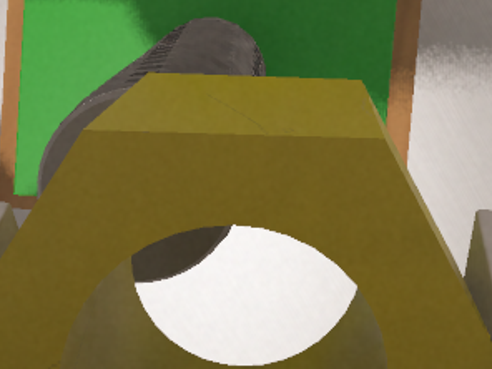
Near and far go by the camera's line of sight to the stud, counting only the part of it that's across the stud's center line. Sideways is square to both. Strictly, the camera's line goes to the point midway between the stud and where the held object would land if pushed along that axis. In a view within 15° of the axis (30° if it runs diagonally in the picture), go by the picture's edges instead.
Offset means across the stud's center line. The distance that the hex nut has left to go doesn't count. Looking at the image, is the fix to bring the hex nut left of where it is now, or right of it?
The fix is to bring it left.
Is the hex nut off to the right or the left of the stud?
It's off to the right.
